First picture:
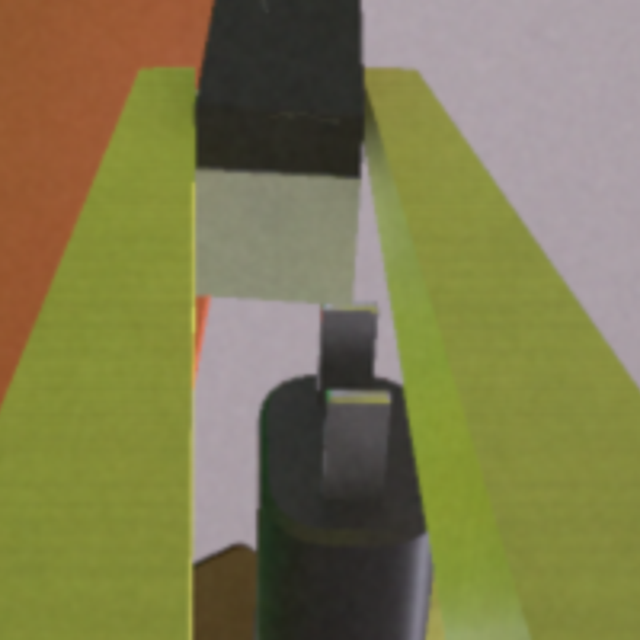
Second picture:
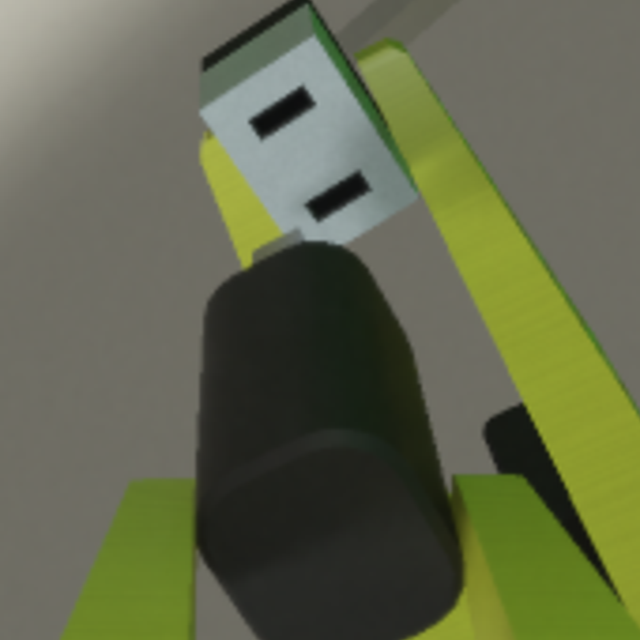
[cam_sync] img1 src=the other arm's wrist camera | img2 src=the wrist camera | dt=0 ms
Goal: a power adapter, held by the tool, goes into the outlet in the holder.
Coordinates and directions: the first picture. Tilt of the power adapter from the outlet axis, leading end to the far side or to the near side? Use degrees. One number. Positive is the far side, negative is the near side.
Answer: 0
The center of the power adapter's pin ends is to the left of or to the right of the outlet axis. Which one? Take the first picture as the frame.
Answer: right
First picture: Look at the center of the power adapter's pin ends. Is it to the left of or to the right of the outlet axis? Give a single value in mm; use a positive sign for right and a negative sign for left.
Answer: 8.8
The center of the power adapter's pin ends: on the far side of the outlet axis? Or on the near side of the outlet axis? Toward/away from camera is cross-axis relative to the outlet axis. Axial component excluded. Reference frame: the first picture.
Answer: near side
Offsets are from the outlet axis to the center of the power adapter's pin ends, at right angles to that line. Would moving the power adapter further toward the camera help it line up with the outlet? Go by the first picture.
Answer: No
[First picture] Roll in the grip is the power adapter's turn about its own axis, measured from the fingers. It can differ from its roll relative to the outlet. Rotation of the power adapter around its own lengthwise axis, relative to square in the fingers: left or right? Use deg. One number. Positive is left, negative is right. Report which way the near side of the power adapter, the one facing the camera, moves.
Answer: 29
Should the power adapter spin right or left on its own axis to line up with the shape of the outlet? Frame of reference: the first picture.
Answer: left
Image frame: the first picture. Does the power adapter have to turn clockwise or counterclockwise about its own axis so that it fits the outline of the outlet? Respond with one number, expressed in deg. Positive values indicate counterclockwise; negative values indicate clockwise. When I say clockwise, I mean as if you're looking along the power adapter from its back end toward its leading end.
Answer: 4
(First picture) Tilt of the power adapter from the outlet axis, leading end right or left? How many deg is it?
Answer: 0°
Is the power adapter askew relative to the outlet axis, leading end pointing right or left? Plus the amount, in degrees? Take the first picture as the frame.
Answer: 0°
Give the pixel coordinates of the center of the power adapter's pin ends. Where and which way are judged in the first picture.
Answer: [354, 346]
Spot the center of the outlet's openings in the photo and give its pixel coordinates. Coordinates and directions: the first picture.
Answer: [278, 223]
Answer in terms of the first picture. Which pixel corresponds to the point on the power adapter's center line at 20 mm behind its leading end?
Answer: [345, 476]
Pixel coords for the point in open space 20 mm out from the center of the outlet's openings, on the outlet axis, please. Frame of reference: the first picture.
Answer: [274, 354]
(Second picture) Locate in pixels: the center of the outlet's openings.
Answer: [310, 155]
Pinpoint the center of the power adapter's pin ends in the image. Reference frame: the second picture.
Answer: [302, 285]
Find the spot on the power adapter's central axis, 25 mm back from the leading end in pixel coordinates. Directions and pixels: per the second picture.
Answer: [312, 379]
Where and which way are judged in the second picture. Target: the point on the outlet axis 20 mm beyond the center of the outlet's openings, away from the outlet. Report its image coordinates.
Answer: [320, 214]
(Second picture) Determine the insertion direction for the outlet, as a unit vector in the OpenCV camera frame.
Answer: [0.04, -0.46, 0.89]
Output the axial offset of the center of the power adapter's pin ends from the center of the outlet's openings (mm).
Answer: 6.2
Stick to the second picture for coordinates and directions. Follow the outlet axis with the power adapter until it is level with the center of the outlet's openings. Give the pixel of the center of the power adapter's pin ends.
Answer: [300, 265]
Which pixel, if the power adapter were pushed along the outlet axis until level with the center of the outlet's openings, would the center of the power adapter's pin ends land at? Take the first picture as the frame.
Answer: [357, 302]
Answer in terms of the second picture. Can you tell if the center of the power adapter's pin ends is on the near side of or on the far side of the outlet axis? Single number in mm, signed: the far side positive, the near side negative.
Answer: 14.0
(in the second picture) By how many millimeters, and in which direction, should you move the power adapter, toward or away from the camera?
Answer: 14.0 mm toward the camera
